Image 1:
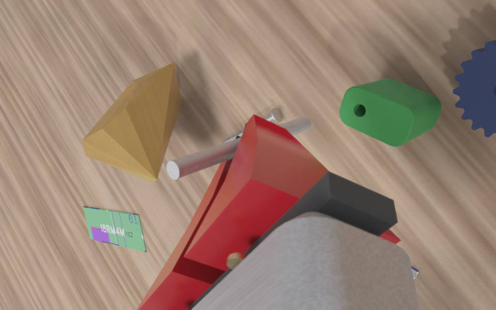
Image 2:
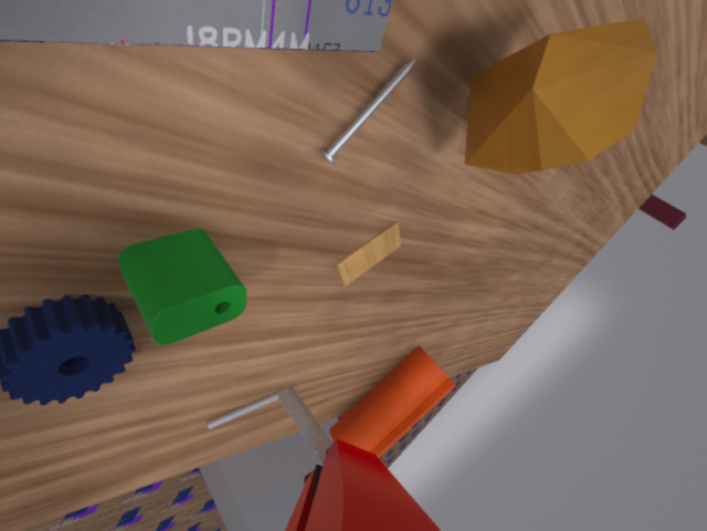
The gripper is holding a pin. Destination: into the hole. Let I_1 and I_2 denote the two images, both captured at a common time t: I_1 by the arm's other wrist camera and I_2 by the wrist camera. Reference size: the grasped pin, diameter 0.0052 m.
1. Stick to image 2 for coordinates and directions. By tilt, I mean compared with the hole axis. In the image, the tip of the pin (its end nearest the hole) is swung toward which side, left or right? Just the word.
left

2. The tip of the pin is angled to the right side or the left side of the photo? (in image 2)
It is angled to the left side.

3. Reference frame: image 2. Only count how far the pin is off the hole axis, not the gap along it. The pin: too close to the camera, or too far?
Too far

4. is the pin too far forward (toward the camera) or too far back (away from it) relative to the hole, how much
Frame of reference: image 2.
too far back, 1.0 mm

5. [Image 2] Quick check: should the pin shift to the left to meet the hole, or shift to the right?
It should shift to the left.

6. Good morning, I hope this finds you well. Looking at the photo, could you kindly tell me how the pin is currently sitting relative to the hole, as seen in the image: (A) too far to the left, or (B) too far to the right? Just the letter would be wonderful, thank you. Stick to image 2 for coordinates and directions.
B

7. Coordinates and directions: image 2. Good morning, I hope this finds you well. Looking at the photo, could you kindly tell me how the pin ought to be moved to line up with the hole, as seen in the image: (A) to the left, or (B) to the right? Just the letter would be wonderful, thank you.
A
